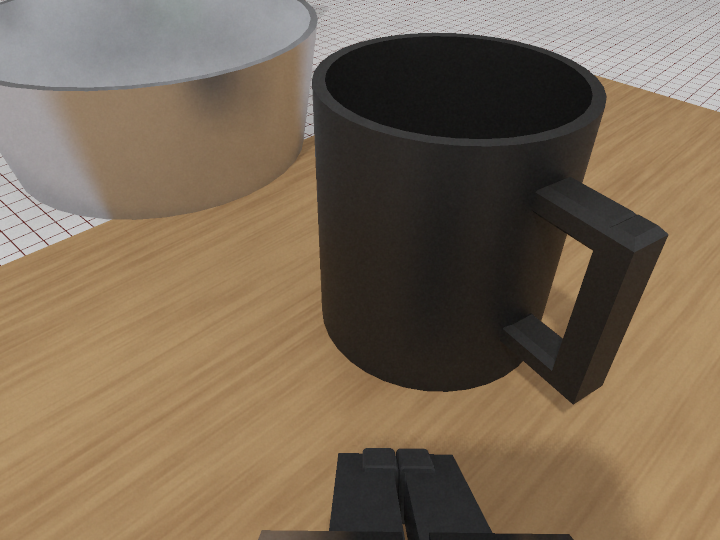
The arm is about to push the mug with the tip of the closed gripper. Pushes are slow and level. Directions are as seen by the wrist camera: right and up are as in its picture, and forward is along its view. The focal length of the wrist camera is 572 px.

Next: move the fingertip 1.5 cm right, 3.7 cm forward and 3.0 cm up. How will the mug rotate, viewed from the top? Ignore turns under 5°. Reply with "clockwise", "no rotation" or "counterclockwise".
no rotation

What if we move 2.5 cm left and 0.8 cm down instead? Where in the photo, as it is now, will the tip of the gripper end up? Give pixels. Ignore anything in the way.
[299, 505]

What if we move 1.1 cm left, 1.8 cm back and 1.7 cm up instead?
[354, 430]
